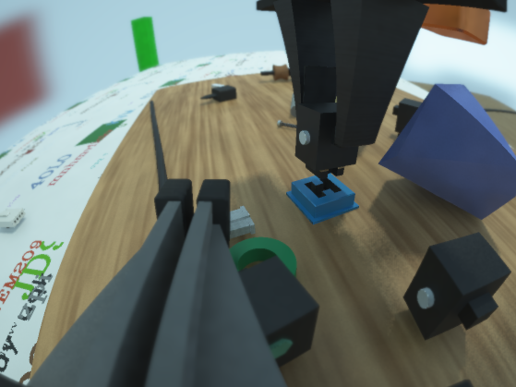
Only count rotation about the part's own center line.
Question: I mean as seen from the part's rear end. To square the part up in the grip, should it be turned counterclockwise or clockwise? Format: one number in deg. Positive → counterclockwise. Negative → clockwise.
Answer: 0
